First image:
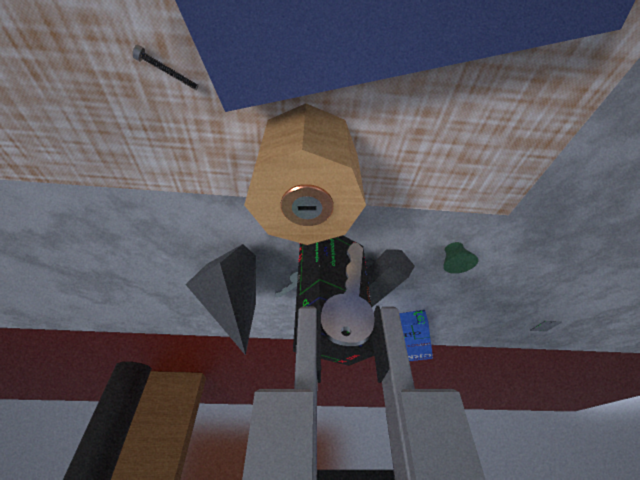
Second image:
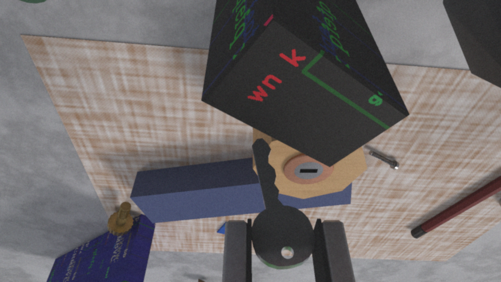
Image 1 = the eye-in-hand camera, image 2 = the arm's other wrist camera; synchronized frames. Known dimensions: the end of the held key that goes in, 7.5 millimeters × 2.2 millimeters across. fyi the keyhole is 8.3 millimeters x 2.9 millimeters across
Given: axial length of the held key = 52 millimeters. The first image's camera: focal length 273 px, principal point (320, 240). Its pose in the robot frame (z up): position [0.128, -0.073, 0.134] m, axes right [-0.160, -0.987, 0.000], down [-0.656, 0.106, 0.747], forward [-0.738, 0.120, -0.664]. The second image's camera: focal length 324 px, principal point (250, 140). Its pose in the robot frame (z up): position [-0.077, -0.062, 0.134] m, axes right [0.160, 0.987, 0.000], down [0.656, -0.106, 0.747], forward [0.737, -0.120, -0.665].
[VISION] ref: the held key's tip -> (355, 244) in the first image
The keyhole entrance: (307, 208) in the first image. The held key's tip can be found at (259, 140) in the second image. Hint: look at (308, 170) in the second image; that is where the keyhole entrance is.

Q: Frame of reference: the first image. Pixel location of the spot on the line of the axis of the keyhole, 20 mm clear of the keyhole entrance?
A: (305, 242)
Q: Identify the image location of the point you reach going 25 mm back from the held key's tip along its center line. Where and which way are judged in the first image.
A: (351, 284)
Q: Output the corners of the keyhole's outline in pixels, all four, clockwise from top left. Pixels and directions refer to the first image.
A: (297, 205), (316, 205), (316, 210), (297, 210)
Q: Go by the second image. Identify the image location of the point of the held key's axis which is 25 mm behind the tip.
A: (272, 192)
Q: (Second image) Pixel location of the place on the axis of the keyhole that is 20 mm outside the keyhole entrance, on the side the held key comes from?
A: (314, 208)
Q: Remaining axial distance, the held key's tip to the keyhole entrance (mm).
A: 1 mm
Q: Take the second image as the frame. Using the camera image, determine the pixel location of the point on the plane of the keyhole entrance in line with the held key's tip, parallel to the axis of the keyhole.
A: (259, 137)
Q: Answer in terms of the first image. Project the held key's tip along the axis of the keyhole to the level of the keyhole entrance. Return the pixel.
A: (355, 242)
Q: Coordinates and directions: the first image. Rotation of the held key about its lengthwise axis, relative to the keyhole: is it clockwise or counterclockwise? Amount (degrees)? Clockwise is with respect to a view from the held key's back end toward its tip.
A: 0 degrees
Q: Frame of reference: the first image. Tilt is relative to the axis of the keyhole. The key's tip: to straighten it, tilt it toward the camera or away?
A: Toward, by 4°.
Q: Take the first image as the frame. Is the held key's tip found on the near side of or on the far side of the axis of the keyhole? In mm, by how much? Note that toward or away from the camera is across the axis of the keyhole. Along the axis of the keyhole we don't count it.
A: 25 mm to the far side
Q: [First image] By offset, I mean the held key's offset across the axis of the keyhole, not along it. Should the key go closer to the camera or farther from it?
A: Closer
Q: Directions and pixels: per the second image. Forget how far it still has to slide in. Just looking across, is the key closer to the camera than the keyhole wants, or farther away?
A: closer
